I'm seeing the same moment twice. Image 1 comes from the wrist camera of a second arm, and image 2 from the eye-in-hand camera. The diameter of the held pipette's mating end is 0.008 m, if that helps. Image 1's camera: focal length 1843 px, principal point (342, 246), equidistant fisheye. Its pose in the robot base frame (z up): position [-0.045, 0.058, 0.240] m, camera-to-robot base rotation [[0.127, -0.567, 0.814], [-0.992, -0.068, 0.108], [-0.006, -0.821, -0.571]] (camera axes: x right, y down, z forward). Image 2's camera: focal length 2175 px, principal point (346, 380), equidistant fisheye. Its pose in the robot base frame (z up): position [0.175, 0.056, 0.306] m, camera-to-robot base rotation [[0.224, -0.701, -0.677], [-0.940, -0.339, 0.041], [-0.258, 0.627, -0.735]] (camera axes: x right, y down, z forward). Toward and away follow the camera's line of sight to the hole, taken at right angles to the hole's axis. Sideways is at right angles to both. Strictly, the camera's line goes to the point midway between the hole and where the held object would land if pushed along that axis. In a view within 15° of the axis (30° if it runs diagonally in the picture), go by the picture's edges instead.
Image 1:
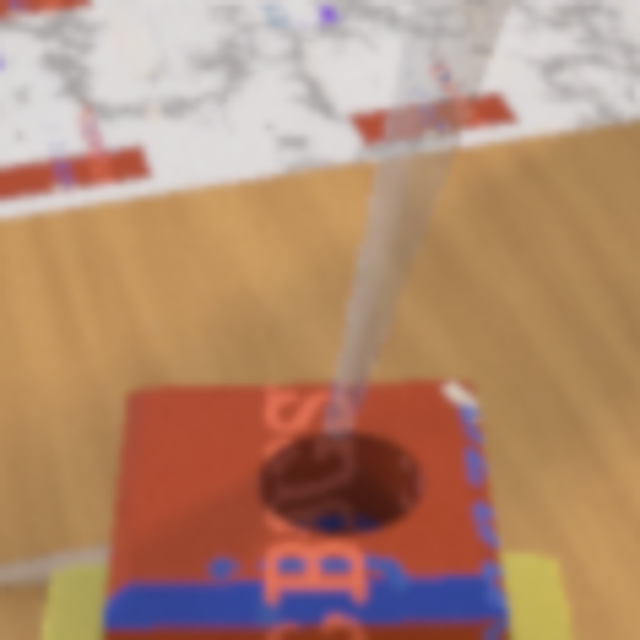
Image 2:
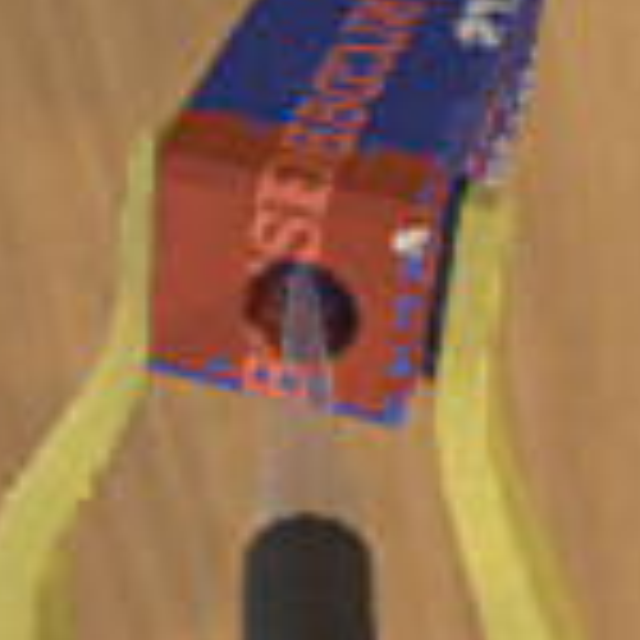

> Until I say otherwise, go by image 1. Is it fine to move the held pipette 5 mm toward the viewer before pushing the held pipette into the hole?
Not yet. Swing the held pipette's rear end 15 degrees to the left and 9 degrees toward the viewer, pivoting on its tip. Then make that move, and push it straight in.

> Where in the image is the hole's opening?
(340, 481)

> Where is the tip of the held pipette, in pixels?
(336, 432)

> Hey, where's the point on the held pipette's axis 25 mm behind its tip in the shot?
(434, 93)

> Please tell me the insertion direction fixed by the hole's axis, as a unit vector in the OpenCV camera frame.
[0.01, 0.85, 0.52]

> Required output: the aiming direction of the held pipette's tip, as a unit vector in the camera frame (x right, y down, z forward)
[-0.25, 0.90, 0.36]

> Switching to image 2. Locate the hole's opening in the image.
(301, 311)

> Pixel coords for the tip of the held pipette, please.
(302, 269)

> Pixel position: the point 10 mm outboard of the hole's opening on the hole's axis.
(270, 375)

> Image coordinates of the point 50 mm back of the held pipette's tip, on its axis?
(307, 594)

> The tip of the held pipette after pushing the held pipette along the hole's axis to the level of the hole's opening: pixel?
(303, 267)

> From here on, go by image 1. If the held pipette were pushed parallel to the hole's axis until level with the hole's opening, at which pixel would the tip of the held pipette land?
(336, 436)

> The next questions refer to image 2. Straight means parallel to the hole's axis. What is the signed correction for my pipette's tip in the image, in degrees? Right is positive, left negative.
12°

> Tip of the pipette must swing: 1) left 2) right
2
